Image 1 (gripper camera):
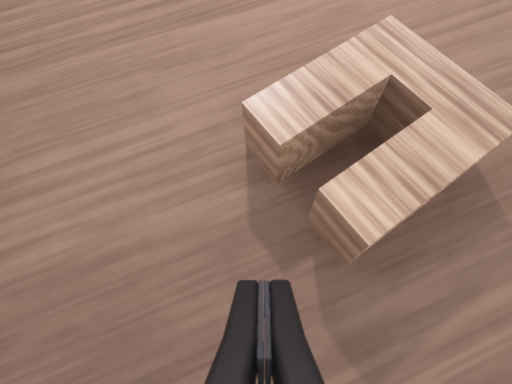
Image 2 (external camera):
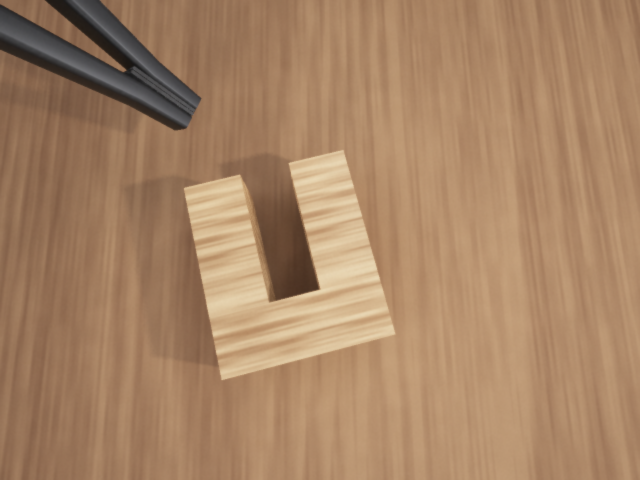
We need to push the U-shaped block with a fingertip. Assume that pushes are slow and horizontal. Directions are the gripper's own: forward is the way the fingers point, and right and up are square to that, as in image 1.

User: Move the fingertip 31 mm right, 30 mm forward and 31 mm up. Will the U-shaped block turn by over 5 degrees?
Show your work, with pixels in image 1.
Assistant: The push goes from (263, 298) to (346, 174).
In image 1, it goes mostly up.
The center of mass is at (374, 131). Projected to the push's height, it's at (384, 113).
The push's line passes through the center of mass.
Pushing up, through the center of mass, slides it with almost no turn.
Answer: No.
